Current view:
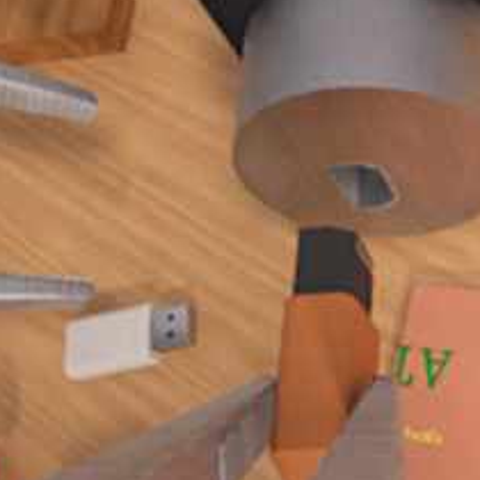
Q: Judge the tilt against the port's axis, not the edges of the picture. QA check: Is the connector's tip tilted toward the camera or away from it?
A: The tip is tilted 2° away from the camera.
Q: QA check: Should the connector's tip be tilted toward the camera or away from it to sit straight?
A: The tip should be tilted 2° toward the camera.
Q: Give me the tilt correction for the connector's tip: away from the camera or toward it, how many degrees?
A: Toward the camera, 2°
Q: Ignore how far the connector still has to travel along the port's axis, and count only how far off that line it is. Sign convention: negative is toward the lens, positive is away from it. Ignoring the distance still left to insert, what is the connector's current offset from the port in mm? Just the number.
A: -20.2
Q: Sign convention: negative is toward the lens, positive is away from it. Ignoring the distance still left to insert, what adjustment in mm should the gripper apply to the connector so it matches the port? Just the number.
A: 20.2
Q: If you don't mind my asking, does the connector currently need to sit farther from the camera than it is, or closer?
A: farther
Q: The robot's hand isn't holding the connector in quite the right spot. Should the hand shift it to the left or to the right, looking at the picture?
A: It should shift it to the right.
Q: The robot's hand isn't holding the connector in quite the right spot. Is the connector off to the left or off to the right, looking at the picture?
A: It's off to the left.
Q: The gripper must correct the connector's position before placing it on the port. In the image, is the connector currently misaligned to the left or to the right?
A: To the left
